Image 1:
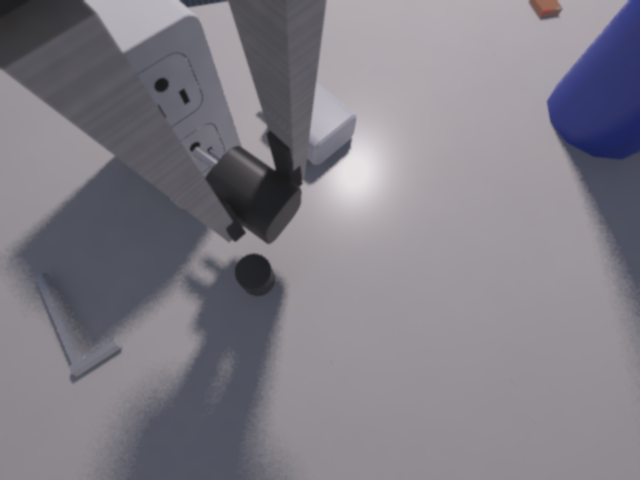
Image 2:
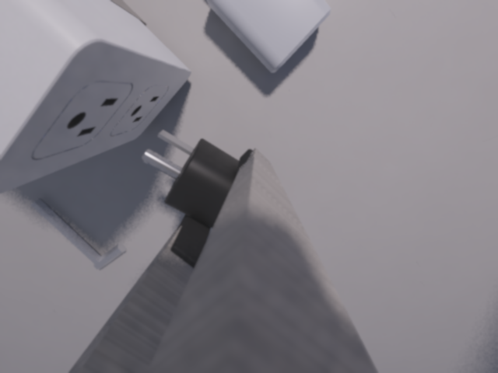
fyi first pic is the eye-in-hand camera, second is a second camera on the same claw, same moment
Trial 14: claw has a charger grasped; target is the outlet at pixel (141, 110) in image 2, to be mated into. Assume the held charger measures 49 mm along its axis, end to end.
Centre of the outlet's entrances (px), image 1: (198, 153)
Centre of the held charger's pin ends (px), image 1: (199, 157)
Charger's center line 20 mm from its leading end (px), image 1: (233, 181)
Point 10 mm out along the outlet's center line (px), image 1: (210, 165)
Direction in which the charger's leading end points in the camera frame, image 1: [-0.81, -0.57, 0.10]
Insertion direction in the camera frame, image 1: [-0.70, -0.67, 0.25]
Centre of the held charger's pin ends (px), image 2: (148, 148)
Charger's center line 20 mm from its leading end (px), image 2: (193, 174)
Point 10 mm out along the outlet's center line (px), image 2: (159, 125)
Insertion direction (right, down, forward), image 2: [-0.71, -0.66, -0.22]
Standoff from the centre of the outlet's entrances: 1.5 cm
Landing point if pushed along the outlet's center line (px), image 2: (116, 121)
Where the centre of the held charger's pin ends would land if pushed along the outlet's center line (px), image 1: (179, 137)
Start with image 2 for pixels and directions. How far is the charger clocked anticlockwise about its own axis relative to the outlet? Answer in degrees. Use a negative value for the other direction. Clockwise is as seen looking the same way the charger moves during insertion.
2.6
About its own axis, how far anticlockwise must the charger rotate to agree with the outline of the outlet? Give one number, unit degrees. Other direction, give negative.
-2.6
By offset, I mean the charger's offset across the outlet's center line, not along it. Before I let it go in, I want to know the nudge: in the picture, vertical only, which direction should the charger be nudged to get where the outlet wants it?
Up
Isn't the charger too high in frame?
No
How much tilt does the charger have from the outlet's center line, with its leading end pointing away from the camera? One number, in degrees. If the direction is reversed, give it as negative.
-1.7
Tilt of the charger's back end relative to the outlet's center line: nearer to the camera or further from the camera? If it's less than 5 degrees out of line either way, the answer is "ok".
ok
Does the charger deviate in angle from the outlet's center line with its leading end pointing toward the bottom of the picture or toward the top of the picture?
Down
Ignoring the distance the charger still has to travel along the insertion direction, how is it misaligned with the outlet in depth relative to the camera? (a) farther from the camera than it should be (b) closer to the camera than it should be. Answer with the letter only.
b
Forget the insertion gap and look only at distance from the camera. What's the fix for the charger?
Move it away from the camera.
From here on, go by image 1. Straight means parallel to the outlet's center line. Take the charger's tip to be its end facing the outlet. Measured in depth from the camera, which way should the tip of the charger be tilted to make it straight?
Away from the camera
